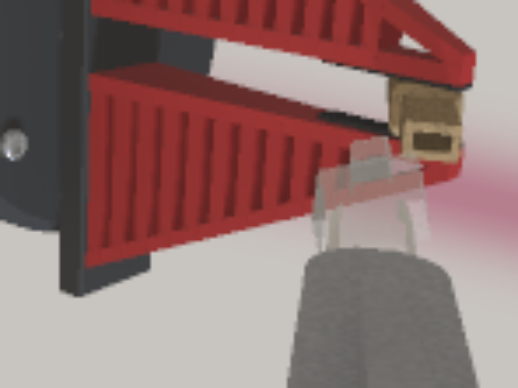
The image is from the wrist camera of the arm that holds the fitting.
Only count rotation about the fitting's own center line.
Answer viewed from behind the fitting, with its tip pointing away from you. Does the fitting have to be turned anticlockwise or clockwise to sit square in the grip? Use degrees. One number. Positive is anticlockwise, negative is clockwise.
-17.2
